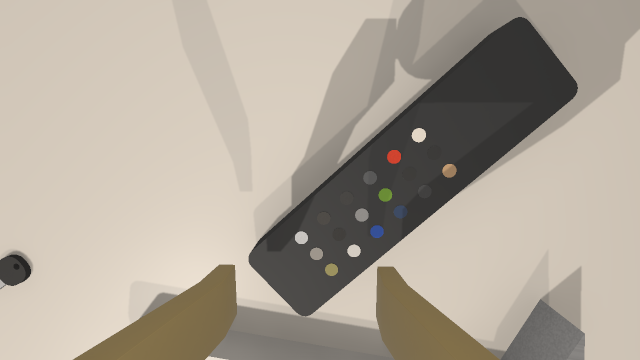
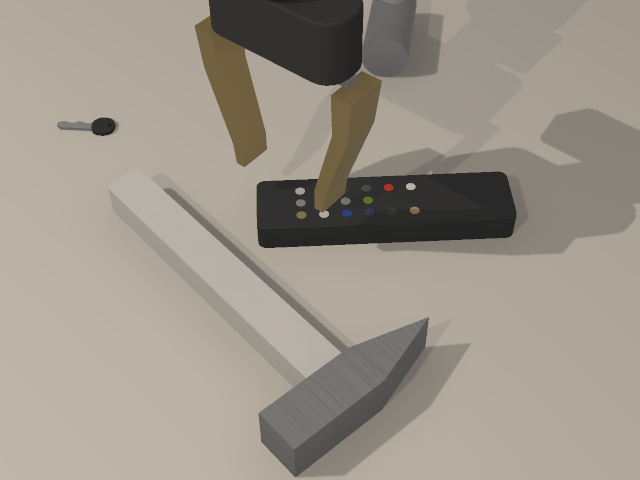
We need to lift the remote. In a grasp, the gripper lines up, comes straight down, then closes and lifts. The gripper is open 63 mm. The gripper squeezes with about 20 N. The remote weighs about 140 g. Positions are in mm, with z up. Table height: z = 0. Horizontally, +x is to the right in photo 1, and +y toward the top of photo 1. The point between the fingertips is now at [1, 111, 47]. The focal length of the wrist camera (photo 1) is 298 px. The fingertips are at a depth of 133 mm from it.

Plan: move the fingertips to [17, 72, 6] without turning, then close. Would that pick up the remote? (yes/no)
no

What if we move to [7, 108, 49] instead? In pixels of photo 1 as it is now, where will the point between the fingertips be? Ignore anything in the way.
[320, 300]

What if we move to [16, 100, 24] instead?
[337, 288]
